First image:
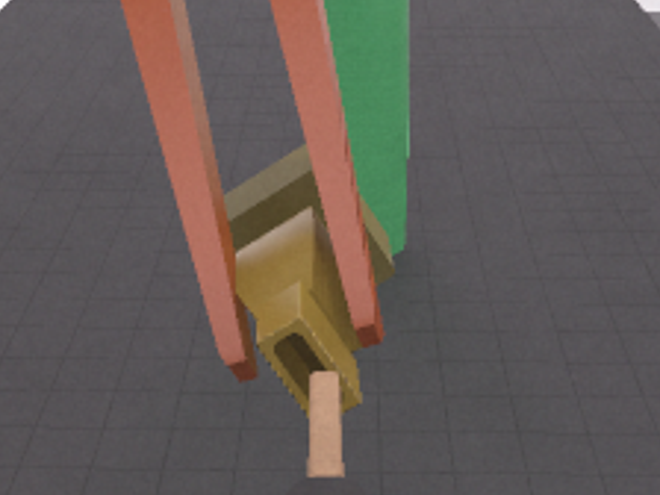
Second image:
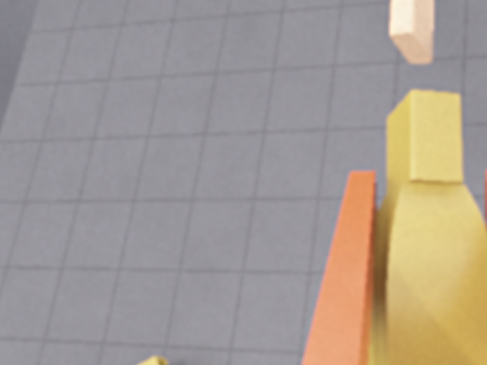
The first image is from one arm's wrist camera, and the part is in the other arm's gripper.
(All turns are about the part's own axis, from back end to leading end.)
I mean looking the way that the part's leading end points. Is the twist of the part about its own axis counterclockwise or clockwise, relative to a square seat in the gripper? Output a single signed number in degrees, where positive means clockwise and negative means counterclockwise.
16.1

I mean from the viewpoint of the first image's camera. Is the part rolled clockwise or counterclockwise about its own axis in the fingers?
Counterclockwise
